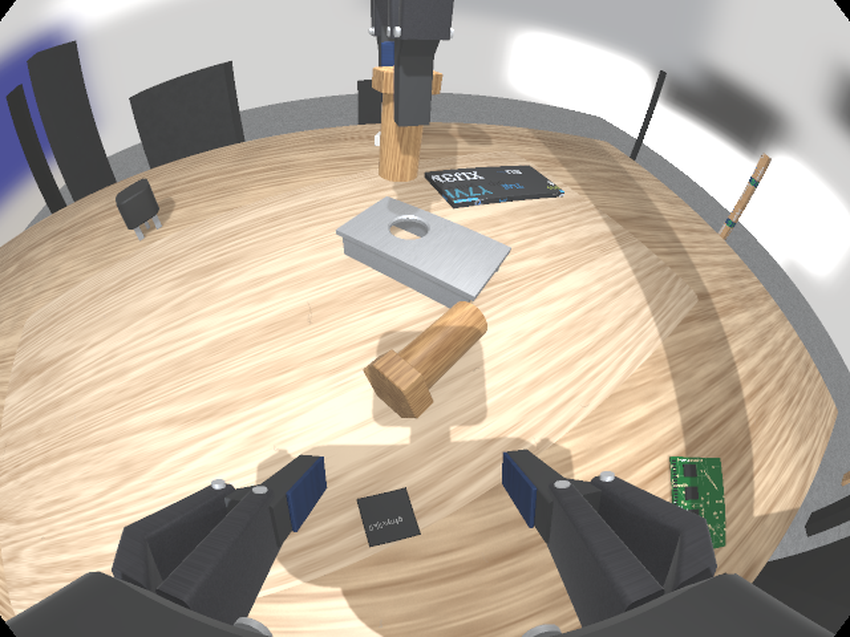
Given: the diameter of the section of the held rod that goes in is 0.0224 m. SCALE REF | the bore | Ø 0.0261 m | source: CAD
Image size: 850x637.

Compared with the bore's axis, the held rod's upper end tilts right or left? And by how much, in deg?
2.4 degrees right
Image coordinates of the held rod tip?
(398, 173)
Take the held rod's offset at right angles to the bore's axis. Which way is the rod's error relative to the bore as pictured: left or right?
Left
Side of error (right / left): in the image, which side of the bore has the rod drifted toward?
Left
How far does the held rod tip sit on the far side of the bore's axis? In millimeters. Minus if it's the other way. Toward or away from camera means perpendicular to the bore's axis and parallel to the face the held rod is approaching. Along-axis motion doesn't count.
-8
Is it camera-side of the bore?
Yes.
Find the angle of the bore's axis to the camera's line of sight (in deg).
55.2
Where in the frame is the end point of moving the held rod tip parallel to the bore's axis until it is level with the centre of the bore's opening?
(396, 233)
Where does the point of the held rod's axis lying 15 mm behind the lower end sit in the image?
(399, 149)
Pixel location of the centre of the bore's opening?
(408, 226)
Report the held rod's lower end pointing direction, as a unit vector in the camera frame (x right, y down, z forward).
[-0.11, 0.64, 0.76]
